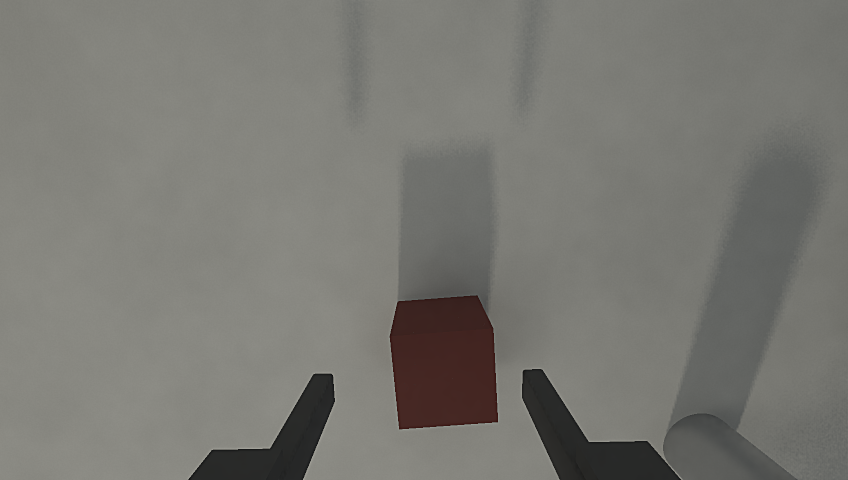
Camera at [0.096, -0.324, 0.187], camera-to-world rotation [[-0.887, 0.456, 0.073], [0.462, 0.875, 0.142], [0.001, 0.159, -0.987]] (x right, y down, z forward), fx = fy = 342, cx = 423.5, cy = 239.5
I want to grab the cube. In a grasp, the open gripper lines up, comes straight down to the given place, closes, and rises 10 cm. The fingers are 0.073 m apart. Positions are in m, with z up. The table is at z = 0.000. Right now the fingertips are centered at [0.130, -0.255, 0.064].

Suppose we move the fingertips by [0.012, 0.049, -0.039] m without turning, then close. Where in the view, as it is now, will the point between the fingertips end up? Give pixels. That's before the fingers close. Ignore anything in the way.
[449, 427]

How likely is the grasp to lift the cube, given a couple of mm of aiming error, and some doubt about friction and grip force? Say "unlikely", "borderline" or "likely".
unlikely

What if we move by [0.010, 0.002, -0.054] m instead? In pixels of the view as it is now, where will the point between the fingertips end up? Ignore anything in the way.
[411, 339]
